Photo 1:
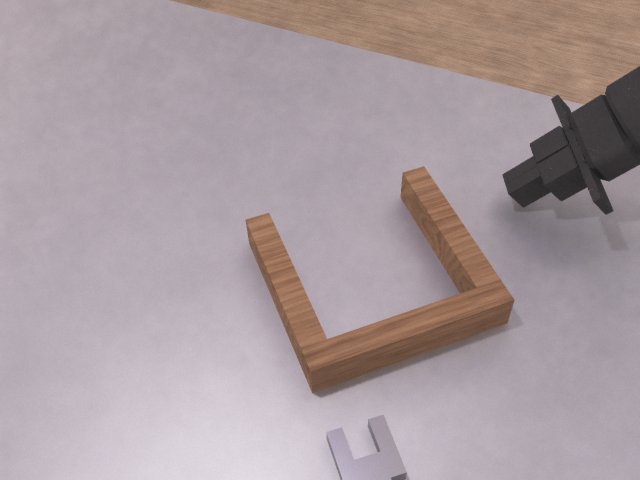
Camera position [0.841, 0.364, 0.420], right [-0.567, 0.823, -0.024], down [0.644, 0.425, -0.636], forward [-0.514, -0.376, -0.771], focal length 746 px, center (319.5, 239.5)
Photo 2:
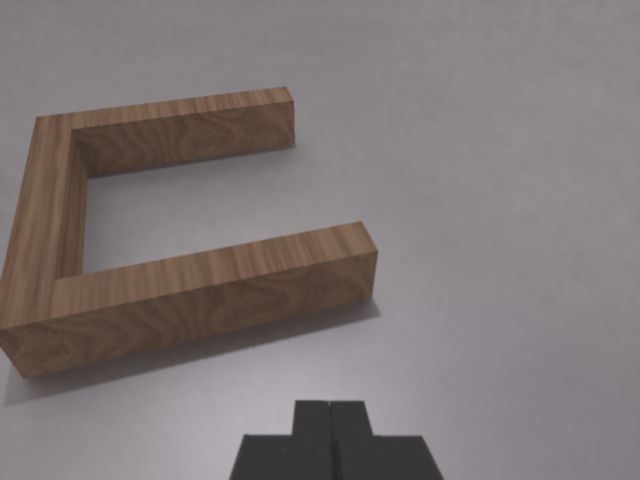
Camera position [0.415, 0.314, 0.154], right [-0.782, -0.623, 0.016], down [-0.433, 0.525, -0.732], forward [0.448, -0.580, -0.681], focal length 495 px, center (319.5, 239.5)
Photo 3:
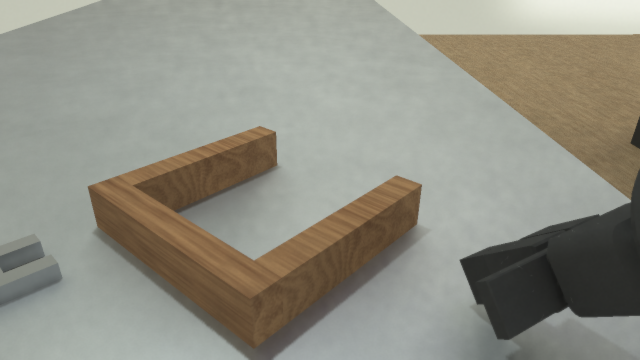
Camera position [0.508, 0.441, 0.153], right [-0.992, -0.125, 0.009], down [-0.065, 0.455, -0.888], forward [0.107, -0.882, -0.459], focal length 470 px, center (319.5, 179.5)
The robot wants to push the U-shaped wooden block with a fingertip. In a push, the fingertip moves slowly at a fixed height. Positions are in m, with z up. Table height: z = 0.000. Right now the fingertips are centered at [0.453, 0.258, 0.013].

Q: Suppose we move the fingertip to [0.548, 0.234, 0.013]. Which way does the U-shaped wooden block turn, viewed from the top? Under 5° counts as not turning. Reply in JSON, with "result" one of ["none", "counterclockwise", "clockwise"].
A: {"result": "none"}
